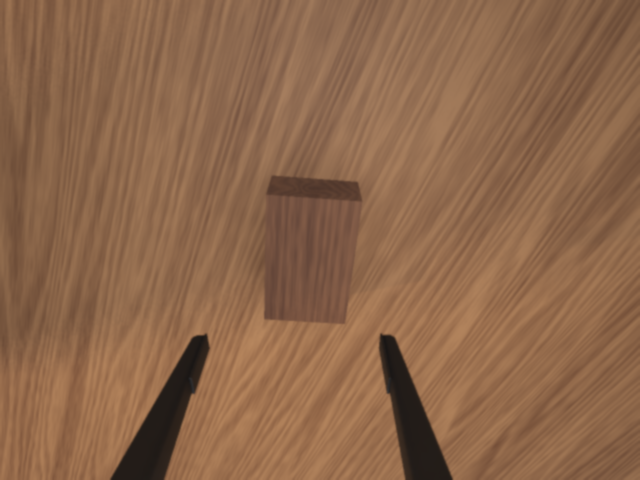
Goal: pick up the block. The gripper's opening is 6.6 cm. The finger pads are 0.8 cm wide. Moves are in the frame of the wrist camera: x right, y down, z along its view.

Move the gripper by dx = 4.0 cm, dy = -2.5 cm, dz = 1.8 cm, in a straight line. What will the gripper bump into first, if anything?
The block

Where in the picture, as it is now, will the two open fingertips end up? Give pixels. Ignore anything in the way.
[311, 272] and [464, 272]

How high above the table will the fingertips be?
1.3 cm

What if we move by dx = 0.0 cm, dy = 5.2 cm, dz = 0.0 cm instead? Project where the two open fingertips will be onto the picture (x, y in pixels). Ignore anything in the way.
[208, 473] and [379, 473]

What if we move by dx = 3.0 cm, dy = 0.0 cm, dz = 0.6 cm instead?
[288, 336] and [452, 336]

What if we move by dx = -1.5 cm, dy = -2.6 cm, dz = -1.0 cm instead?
[159, 277] and [342, 276]

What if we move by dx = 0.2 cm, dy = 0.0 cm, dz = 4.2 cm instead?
[236, 319] and [371, 319]
